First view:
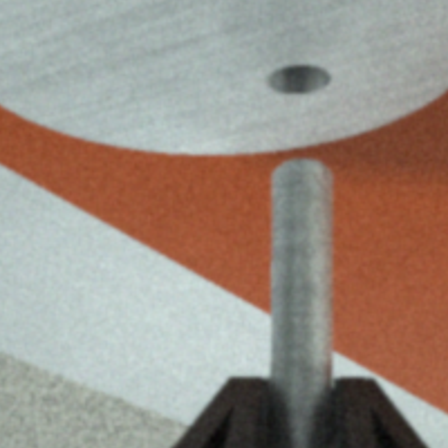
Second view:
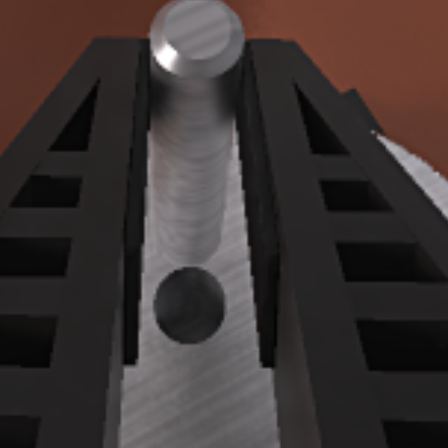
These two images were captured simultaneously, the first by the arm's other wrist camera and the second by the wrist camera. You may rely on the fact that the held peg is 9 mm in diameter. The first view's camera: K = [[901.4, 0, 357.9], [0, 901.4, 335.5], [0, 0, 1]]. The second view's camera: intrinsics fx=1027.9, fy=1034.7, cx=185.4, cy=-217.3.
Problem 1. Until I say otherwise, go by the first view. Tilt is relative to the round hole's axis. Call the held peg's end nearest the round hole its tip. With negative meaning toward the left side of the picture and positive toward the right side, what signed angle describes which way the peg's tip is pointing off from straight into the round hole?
+5°
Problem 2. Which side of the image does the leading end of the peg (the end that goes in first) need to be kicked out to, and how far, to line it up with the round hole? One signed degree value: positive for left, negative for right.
5°
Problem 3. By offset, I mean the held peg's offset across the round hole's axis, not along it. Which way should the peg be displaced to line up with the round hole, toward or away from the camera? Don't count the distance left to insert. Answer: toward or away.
toward
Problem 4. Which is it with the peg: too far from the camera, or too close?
Too far from the camera, 4.4 mm.
